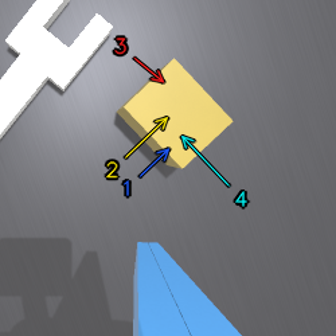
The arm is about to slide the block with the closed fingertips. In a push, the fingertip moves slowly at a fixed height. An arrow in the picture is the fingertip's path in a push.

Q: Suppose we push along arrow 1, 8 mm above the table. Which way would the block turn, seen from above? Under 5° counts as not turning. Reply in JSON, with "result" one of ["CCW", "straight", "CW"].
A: {"result": "CCW"}
